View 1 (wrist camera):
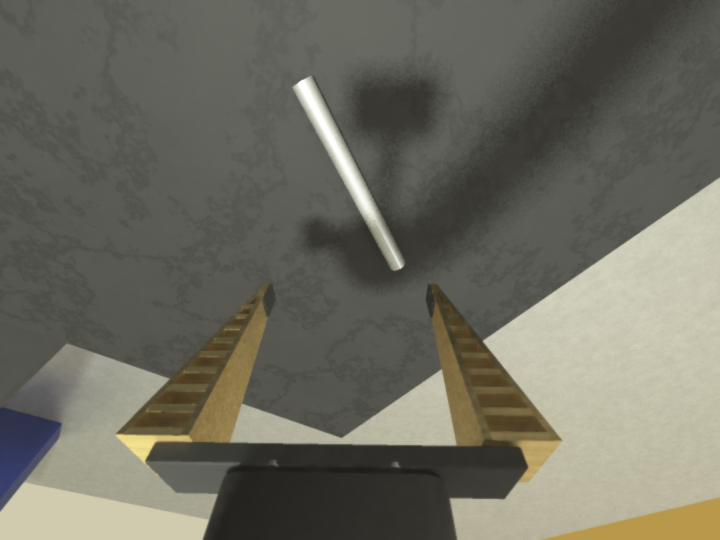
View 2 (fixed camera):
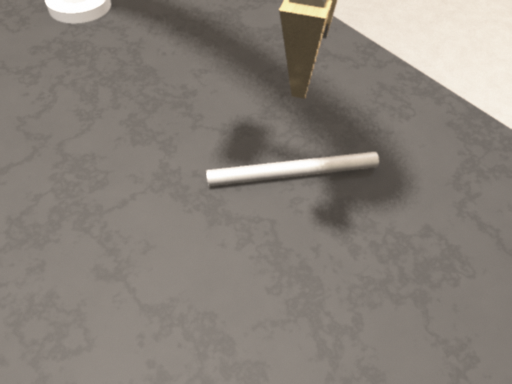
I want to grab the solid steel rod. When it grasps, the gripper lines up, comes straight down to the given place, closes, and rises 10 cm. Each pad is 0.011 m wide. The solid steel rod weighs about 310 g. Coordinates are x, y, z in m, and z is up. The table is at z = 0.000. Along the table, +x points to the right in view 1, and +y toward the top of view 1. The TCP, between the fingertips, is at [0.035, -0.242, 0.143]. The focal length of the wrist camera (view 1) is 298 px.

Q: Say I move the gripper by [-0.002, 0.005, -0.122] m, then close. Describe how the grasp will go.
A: The fingers miss it, and close on air.

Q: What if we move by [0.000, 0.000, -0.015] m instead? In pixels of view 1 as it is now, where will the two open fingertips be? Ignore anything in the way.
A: [280, 274] and [422, 274]

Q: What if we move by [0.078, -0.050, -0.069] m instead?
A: [399, 284] and [500, 284]

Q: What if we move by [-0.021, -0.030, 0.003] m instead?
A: [246, 332] and [384, 333]

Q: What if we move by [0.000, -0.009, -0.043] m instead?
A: [292, 260] and [414, 259]

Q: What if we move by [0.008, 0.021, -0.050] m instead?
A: [302, 215] and [431, 214]

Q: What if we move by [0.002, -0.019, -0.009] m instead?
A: [287, 305] and [423, 305]

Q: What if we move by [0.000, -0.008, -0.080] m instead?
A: [302, 232] and [408, 231]

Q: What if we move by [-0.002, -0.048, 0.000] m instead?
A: [284, 349] and [413, 350]
